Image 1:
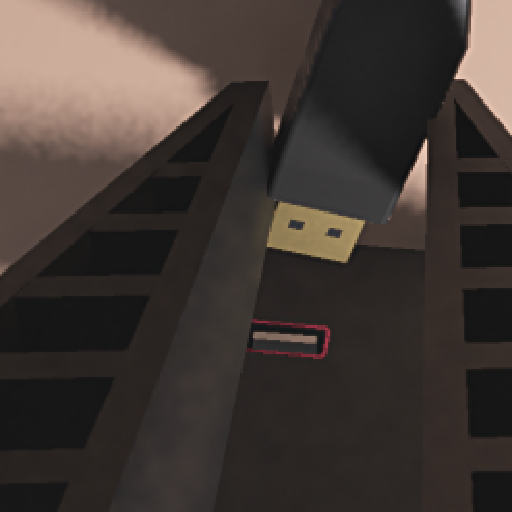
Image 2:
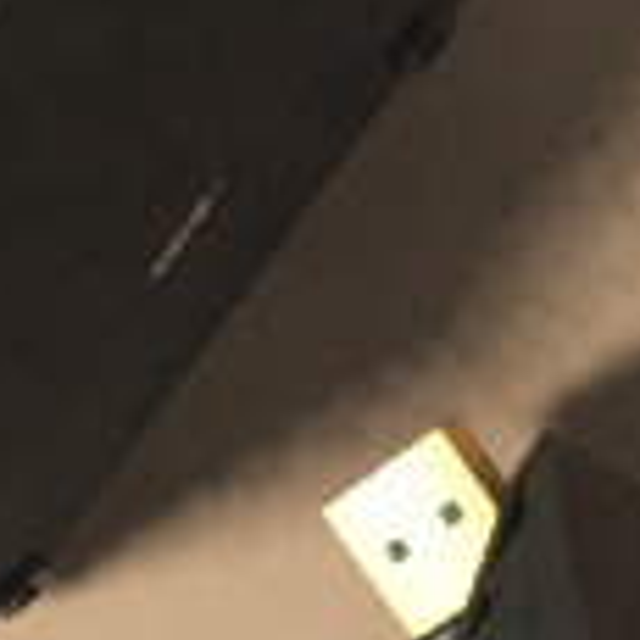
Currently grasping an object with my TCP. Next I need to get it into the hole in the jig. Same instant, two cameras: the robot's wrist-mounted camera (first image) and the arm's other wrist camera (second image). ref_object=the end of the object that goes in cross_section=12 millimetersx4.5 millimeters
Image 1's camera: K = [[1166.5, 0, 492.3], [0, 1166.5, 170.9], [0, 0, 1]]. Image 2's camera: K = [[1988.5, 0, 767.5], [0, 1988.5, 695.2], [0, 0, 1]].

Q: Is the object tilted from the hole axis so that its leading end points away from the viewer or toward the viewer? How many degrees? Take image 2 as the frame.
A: 6° toward
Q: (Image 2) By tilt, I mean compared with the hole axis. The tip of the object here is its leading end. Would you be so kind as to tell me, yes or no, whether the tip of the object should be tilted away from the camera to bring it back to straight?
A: Yes
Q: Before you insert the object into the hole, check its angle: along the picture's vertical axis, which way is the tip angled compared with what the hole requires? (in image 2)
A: Up
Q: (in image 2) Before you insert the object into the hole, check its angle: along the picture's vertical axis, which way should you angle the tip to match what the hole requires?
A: Down
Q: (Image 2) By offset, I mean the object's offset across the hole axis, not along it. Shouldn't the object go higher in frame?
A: Yes
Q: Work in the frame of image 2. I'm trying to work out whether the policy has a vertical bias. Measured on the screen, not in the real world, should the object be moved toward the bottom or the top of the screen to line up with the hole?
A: Top
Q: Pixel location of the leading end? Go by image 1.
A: (305, 243)
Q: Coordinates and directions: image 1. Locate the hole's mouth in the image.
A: (283, 338)
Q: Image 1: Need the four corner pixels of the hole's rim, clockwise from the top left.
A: (245, 322), (327, 329), (323, 355), (239, 348)
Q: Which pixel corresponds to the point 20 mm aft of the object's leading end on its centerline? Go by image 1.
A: (345, 144)
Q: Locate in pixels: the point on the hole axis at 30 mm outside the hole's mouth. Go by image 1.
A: (278, 202)
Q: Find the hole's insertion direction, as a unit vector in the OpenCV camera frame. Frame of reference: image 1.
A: [-0.10, 0.71, 0.70]
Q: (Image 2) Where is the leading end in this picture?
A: (390, 462)
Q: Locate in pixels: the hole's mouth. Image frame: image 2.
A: (190, 237)
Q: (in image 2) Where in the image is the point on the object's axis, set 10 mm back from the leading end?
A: (468, 572)
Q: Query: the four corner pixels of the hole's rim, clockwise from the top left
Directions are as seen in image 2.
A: (224, 169), (252, 169), (158, 300), (128, 305)
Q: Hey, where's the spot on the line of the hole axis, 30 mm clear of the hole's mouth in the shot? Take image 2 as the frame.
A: (503, 509)
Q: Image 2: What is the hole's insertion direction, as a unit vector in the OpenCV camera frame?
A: [-0.75, -0.66, -0.06]
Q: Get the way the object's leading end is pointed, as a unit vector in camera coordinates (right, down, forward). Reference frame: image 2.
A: [-0.56, -0.81, -0.16]
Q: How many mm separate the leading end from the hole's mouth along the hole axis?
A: 21.2 mm
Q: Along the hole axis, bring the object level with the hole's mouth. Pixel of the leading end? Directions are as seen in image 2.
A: (171, 271)
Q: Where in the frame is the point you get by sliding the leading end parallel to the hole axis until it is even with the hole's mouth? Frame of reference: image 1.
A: (307, 335)
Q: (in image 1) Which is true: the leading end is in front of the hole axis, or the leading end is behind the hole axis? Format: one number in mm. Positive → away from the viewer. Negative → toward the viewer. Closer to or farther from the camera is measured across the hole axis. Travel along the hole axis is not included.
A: 0.4
